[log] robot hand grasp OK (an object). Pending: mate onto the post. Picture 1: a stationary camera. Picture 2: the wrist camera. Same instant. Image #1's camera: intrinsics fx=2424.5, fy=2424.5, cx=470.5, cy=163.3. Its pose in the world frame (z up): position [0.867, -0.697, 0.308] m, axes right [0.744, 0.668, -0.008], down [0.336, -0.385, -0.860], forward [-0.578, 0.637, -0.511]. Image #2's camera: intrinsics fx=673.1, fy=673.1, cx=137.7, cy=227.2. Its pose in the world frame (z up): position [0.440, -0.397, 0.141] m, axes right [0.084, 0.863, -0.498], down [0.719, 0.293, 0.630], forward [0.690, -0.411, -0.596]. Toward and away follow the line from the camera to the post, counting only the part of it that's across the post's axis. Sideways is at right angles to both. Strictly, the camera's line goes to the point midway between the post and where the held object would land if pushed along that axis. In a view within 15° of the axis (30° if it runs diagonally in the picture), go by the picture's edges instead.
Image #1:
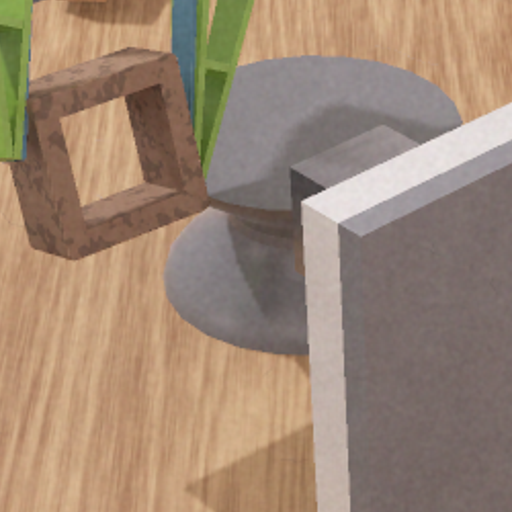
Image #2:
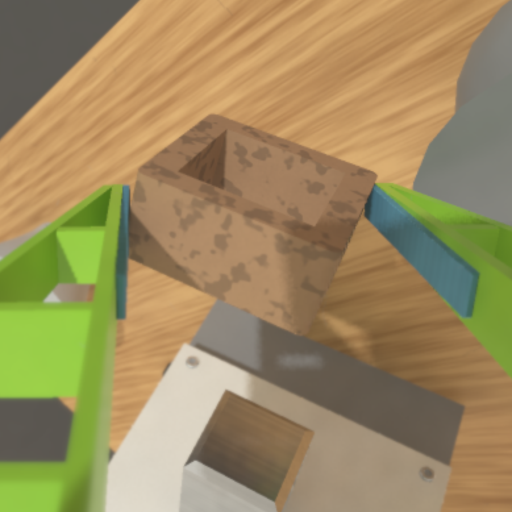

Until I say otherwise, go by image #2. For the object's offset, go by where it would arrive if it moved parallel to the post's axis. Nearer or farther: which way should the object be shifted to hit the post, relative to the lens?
Nearer
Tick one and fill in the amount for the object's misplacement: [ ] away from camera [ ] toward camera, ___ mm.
Away from camera, 11.4 mm
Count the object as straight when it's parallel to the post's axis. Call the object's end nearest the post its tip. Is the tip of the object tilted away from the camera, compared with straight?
No
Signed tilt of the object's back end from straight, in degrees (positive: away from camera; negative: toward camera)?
+16.1°
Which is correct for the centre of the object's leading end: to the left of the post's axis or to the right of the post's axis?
Left
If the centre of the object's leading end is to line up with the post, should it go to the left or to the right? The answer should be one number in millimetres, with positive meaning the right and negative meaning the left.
9.7
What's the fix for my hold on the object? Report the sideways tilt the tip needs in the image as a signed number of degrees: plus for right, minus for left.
6.9°
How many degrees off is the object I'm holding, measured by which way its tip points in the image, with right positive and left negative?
-6.9°
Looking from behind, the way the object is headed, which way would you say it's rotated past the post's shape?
Counterclockwise.
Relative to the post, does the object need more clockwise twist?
Yes.
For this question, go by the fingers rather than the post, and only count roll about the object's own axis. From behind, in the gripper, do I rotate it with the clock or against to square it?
against
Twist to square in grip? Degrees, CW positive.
-27.0°
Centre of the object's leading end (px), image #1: [123, 156]
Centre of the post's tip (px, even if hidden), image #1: [332, 193]
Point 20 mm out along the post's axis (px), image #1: [266, 154]
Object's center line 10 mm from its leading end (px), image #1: [99, 150]
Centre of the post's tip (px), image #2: [251, 445]
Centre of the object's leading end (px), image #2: [240, 250]
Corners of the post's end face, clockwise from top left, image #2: [230, 394], [305, 430], [274, 502], [195, 460]
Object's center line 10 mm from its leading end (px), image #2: [255, 204]
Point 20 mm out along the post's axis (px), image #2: [262, 400]
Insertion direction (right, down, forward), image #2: [0.01, 0.69, 0.72]
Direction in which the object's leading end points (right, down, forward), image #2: [-0.18, 0.83, 0.53]
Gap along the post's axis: 51.4 mm
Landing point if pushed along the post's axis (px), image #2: [218, 392]
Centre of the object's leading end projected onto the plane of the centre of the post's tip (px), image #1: [284, 255]
